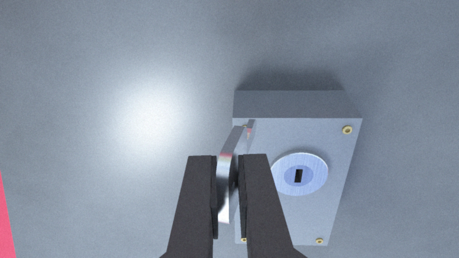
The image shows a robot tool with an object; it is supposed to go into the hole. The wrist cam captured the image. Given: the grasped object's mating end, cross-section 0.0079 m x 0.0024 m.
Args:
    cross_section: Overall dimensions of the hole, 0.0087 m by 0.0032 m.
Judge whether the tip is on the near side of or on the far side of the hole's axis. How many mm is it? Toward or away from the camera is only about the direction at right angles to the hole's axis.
near side, 34.3 mm
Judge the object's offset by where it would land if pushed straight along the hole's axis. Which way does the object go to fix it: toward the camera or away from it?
Away from the camera, 34.3 mm.
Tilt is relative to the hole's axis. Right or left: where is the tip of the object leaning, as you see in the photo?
right
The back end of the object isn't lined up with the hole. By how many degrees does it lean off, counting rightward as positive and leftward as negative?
-11°
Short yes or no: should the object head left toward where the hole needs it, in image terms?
No
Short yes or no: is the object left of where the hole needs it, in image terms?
Yes
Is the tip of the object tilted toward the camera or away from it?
away
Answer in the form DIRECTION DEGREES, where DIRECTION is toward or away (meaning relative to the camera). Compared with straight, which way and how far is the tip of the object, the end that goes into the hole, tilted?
away 8
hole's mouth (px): (298, 176)
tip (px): (253, 123)
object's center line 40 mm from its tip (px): (229, 182)
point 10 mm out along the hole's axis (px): (301, 191)
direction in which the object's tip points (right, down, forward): [0.25, -0.46, 0.85]
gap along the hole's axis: 1.4 mm
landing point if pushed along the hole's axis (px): (253, 121)
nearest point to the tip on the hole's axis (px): (298, 178)
